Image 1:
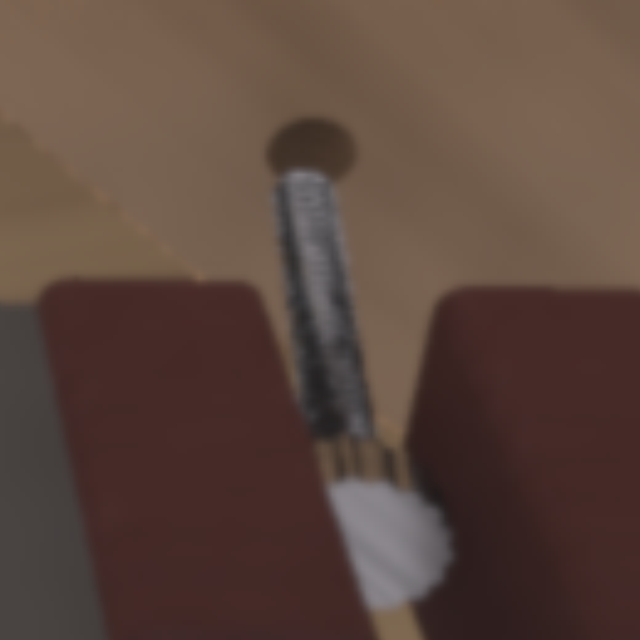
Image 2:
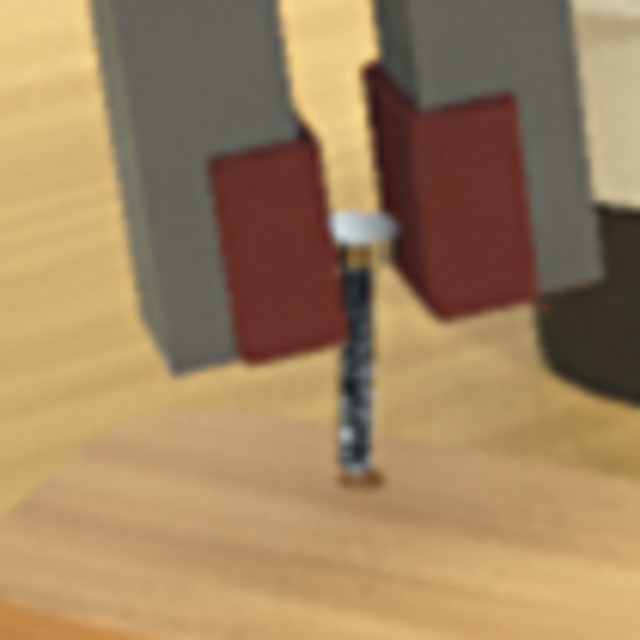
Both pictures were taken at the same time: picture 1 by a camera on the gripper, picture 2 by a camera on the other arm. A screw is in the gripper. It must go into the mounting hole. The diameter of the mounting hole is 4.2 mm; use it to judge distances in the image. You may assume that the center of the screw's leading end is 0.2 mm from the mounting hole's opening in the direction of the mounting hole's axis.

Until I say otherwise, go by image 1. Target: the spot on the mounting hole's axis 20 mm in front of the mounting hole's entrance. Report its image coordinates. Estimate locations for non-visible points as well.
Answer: (390, 482)
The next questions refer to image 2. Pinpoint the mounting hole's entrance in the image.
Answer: (361, 479)
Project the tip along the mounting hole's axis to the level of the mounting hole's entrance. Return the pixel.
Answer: (355, 468)
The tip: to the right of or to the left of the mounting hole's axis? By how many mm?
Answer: 0.5 mm left
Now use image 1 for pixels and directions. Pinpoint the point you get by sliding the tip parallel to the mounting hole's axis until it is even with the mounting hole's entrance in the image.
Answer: (302, 190)
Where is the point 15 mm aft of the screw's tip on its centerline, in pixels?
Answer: (339, 430)
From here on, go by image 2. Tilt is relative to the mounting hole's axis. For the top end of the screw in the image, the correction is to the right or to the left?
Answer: left
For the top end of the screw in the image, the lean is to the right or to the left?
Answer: right
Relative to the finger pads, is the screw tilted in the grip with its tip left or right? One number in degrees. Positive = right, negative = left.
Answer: -9
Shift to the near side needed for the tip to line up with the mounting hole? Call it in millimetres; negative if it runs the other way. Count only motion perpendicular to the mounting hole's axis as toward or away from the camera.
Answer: 2.2
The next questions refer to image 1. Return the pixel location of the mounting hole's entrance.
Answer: (311, 153)
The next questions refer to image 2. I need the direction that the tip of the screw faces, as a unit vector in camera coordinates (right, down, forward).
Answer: [0.03, 0.96, 0.28]
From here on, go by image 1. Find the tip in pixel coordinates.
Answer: (303, 193)
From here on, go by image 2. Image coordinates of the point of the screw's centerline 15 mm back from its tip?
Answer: (357, 297)
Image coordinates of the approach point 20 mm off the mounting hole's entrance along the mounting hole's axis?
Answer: (352, 253)
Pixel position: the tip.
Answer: (354, 465)
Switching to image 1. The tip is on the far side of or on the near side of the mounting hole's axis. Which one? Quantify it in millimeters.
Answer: 2.1 mm to the far side
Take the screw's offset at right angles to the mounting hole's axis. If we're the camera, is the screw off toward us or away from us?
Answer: away from us
